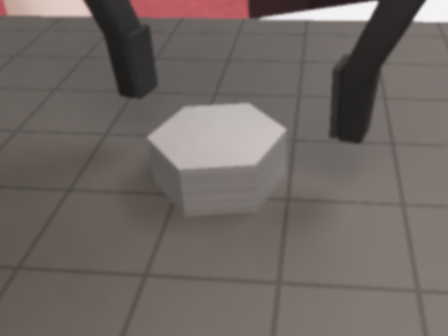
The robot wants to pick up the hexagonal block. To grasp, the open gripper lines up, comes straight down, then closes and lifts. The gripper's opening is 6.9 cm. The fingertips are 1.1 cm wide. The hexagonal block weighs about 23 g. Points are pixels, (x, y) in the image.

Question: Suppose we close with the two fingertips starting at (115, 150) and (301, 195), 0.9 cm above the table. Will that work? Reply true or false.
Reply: true
